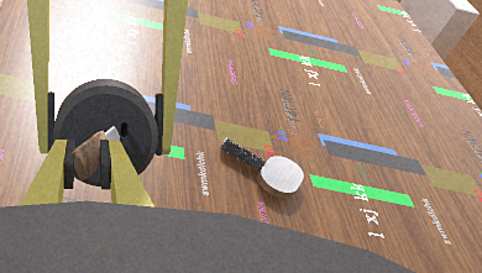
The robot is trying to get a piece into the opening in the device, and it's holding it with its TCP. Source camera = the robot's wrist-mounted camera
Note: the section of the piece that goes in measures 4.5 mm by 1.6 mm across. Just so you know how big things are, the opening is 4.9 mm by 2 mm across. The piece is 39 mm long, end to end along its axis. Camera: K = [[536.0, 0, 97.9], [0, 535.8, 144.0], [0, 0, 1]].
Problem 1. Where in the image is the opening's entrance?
(124, 130)
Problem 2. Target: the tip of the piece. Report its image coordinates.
(115, 133)
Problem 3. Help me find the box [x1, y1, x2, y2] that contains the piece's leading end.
[111, 126, 120, 140]
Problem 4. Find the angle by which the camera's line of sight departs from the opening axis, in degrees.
15
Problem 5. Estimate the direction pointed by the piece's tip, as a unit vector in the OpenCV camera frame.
[0.25, -0.21, 0.94]
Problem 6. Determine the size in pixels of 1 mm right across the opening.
3.1
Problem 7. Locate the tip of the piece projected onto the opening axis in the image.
(126, 139)
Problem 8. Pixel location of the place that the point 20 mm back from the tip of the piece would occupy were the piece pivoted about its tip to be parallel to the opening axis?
(119, 152)
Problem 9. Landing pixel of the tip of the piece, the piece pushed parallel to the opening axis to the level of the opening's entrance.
(114, 124)
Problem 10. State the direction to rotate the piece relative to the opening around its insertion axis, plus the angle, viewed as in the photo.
clockwise, 26°
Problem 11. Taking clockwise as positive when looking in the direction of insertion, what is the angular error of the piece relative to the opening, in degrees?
-26°
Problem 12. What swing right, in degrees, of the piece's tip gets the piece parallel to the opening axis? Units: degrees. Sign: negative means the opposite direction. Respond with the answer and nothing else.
-16
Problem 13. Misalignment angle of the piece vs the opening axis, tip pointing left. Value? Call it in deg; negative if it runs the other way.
-16
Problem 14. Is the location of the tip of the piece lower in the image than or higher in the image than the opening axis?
Higher
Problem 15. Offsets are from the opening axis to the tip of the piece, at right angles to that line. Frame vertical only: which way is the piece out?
Toward the top
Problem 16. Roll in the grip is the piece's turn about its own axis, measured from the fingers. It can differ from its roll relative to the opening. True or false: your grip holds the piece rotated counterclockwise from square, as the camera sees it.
True
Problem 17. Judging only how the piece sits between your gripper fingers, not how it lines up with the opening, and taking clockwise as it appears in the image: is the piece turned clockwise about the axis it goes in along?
No
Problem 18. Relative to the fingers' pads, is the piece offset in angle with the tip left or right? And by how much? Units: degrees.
16 degrees right
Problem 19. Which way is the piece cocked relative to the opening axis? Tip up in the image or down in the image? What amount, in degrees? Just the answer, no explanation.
3 degrees down
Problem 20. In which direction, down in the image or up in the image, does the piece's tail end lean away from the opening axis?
Up
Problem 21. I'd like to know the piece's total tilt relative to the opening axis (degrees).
16
